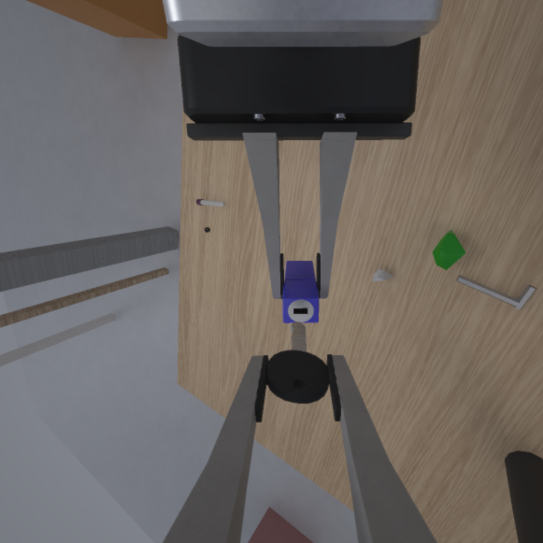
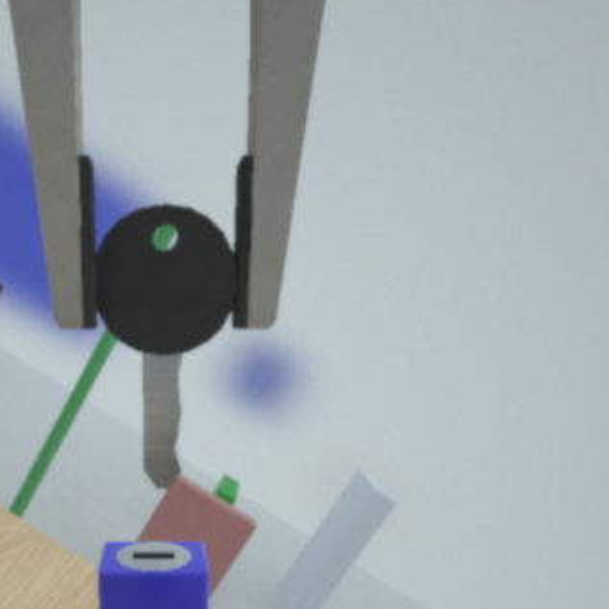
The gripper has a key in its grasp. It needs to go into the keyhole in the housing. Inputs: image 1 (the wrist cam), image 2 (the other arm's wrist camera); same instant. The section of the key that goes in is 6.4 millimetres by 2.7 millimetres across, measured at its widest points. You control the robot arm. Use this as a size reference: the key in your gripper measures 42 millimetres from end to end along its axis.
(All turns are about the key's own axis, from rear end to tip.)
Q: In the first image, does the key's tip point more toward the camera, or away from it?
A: Away
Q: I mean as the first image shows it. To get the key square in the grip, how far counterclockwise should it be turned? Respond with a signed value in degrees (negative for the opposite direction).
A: 9
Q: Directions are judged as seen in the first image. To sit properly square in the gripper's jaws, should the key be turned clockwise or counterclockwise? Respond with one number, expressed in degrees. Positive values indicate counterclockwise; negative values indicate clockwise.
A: 9
